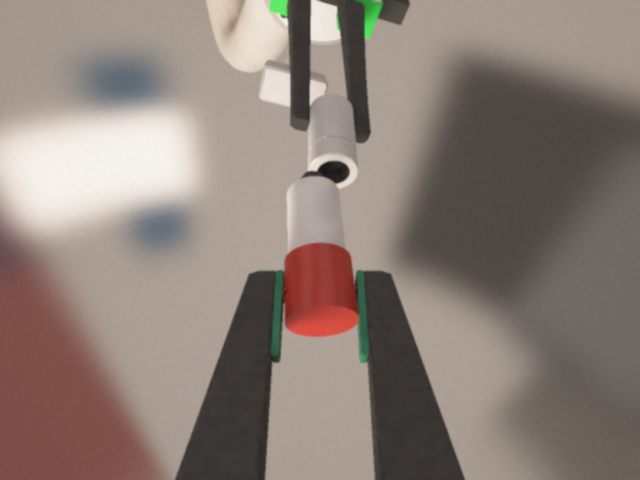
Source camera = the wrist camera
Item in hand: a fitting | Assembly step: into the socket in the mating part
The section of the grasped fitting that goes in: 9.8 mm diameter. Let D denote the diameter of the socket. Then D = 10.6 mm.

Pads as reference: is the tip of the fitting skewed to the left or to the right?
left
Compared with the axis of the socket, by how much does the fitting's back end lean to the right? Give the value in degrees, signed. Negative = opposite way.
3
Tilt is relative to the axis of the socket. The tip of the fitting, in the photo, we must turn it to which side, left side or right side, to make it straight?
right
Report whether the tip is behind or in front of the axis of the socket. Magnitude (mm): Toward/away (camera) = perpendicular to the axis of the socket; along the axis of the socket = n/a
in front, 6.8 mm
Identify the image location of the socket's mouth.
(333, 172)
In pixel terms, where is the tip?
(312, 177)
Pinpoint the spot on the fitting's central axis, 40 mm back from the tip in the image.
(320, 300)
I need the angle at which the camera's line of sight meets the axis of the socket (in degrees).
45°
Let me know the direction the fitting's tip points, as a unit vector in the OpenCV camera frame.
[-0.06, -0.81, 0.58]
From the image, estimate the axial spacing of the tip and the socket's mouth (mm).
8.4 mm
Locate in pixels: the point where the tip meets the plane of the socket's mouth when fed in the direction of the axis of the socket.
(312, 157)
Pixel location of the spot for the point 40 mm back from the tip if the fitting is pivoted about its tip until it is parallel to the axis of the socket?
(312, 301)
